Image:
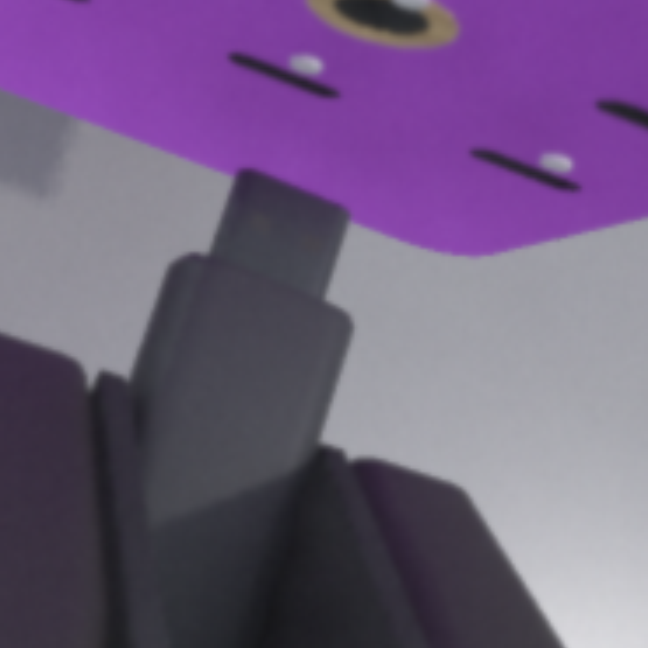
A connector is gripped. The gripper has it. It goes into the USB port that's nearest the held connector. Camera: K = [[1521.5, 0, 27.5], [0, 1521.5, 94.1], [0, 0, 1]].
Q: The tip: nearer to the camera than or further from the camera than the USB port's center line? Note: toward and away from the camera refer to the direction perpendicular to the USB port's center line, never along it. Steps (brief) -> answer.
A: Tip at [295, 190], USB port at [283, 76]
Gap along the axis ≈ 8.2 mm
Pushed straight in, it lands at [326, 79]
Its miss has a component of 8.6 px nearer to the camera
Scale that way ≈ 4.86 px/mm
Offset = 8.6 / 4.86 = 1.8 mm
Final answer: nearer
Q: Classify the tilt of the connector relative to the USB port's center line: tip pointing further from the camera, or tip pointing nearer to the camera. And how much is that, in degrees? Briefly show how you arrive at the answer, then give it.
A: If it were straight, the connector would be seen about 75° from end-on
It's seen about 74° from end-on
Its tail end leans 75 - 74 = 1° nearer to the camera, so its tip points further from the camera
Final answer: 1 degree further
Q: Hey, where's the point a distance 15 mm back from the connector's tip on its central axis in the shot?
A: [224, 404]
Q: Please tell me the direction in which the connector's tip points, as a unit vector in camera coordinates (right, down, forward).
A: [0.35, -0.90, 0.27]
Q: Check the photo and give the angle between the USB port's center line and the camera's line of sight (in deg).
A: 71
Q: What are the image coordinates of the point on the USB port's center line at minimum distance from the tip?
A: [251, 184]
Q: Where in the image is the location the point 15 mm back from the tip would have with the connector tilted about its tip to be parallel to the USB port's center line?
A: [232, 407]
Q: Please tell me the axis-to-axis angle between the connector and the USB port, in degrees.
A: 2
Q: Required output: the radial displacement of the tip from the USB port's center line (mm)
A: 3.4
